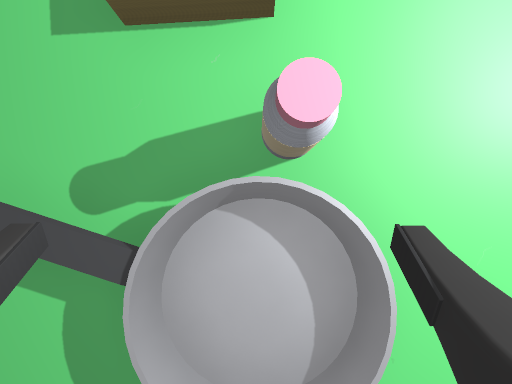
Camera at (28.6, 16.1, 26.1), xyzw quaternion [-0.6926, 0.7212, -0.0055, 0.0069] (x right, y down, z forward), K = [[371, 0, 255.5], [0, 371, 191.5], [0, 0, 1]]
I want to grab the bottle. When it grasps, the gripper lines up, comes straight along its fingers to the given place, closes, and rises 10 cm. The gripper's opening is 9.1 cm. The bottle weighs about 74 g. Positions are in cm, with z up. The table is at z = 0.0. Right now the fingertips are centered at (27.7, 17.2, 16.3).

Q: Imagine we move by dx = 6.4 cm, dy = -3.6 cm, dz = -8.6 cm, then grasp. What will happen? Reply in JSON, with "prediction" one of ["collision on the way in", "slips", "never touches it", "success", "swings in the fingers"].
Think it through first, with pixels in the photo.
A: Open fingertips: (211, 86) and (395, 86)
Their height above the table: 7.7 cm
Way in: clear.
The fingers overlap it by 3.1 cm from their tips.
Width at the pads: 3.2 cm
Once gripped, the pads press on it about 30° from head-on.
Weight: about 74 g
Center of mass: (295, 117)
The pads can hold that.
Answer: {"prediction": "success"}

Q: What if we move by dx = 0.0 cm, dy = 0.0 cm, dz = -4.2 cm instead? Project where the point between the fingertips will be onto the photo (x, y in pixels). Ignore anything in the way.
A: (230, 223)

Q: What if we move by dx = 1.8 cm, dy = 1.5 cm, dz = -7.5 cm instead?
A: (201, 182)

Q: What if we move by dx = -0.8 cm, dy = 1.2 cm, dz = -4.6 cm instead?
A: (199, 246)
